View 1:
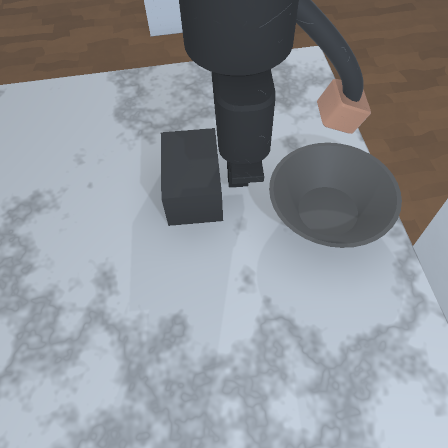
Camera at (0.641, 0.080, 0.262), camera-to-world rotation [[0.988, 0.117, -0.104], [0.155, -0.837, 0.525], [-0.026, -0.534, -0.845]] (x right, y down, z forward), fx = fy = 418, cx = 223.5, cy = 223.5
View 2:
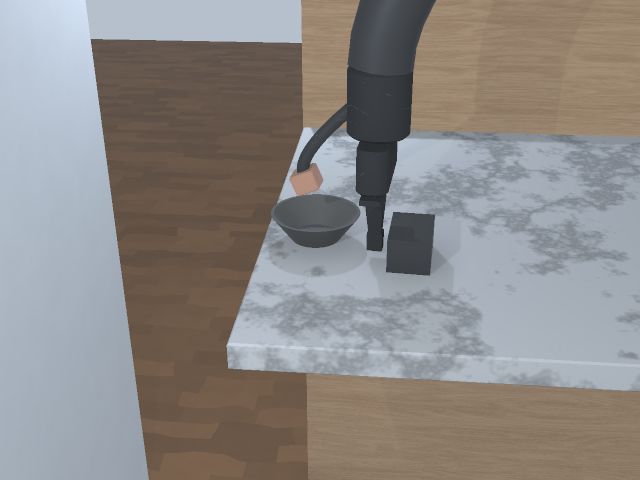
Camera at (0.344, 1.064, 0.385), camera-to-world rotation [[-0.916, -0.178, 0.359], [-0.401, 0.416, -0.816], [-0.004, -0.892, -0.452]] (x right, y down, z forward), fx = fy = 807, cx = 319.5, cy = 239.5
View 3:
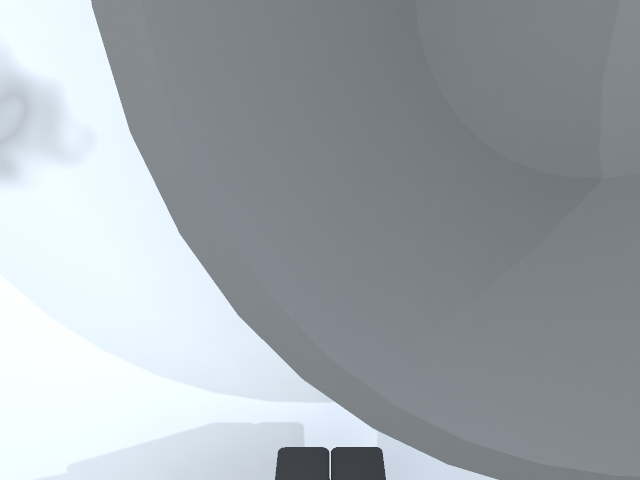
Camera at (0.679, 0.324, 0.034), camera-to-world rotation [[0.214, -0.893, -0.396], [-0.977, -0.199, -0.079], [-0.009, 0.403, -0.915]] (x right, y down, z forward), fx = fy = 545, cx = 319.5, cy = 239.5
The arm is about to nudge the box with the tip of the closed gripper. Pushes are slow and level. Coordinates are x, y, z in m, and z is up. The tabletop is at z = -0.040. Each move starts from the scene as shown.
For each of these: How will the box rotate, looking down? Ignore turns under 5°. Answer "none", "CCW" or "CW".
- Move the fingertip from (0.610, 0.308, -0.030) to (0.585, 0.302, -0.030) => none
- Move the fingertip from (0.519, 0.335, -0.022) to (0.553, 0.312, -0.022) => CW
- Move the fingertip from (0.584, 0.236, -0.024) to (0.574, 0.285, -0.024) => none
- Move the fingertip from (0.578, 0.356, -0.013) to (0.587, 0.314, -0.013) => CW
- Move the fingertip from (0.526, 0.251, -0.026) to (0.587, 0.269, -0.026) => CCW
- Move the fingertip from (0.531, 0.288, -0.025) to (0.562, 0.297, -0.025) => none
